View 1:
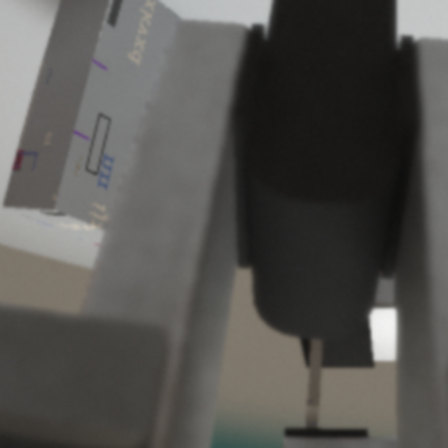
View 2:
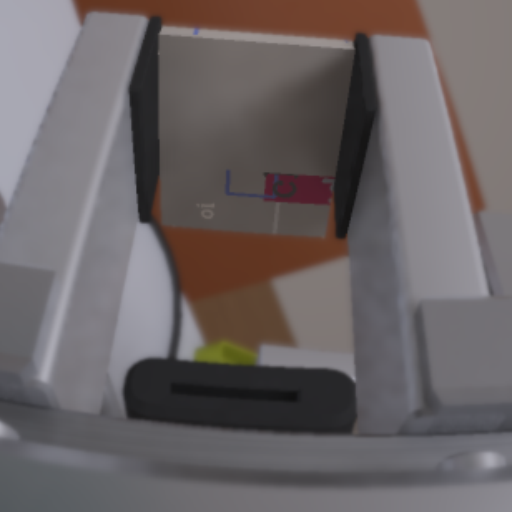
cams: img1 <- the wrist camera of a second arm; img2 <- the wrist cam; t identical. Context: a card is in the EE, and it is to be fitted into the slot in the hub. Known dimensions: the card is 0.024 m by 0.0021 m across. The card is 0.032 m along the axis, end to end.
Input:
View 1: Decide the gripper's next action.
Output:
It's lined up and straight, so slide it straight in.
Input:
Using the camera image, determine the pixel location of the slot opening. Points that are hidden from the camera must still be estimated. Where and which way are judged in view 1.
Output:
[329, 186]
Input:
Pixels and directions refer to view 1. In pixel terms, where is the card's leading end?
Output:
[316, 344]
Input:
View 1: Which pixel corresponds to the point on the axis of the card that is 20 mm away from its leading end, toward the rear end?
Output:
[313, 392]
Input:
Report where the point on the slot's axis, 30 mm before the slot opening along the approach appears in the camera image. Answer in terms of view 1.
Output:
[319, 303]
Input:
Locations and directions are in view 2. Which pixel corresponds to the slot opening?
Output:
[233, 392]
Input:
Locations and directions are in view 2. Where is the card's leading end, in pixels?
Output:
[243, 228]
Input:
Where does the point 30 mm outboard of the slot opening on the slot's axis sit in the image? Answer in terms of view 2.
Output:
[239, 291]
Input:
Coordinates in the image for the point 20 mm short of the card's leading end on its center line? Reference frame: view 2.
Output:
[251, 117]
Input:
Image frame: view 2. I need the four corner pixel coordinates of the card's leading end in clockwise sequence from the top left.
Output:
[163, 216], [324, 228], [325, 238], [161, 226]
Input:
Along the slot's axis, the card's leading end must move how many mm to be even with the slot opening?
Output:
44 mm
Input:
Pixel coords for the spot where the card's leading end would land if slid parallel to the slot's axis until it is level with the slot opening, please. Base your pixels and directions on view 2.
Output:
[233, 392]
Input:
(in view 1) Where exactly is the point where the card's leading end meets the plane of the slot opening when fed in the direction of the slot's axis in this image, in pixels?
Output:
[329, 186]
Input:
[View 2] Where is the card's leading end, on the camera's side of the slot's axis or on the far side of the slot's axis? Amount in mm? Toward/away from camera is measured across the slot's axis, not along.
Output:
0 mm
